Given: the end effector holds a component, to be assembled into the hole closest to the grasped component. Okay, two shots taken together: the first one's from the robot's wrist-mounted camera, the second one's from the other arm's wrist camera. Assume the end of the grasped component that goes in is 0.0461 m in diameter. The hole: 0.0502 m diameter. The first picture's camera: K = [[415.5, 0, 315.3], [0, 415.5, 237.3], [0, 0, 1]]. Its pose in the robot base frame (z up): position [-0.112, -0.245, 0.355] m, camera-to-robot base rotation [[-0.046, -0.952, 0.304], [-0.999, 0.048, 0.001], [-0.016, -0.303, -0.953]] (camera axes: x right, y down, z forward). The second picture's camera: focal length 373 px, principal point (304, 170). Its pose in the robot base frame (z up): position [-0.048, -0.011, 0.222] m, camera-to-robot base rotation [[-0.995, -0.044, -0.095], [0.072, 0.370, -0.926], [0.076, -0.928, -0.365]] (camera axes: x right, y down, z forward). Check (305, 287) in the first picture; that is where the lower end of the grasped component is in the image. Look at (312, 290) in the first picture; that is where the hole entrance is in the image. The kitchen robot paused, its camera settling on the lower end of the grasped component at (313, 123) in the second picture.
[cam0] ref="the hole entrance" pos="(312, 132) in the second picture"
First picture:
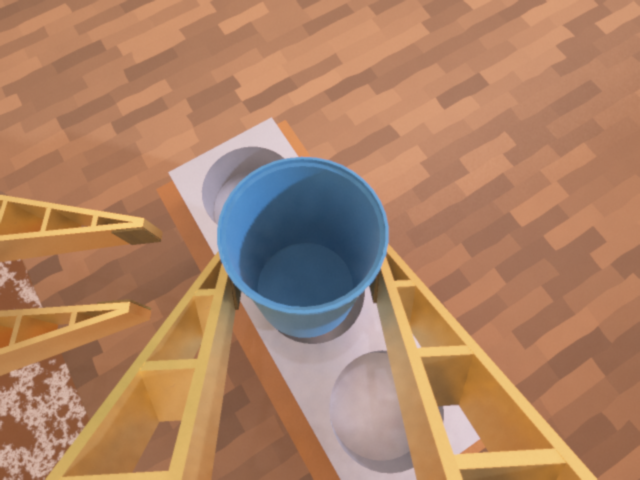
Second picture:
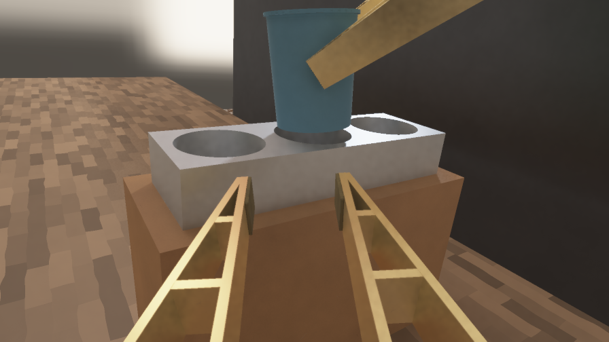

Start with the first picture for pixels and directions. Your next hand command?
Swing the component's top 6 degrees down in the image, pivoting on its bottom. Shift the component 3.1 mm right. Then guide it straight in.
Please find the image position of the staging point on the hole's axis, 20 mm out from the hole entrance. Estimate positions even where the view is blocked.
(311, 281)
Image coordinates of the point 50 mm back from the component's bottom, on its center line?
(303, 246)
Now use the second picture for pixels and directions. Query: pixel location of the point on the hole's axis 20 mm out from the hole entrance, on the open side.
(315, 101)
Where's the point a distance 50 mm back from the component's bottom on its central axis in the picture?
(312, 39)
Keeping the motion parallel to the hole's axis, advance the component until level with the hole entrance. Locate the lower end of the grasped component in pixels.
(312, 133)
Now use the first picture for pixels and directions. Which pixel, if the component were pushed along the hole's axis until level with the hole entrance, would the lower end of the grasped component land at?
(305, 290)
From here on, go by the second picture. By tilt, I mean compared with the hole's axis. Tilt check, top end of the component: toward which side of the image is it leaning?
Left
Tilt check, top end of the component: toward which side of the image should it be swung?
Right
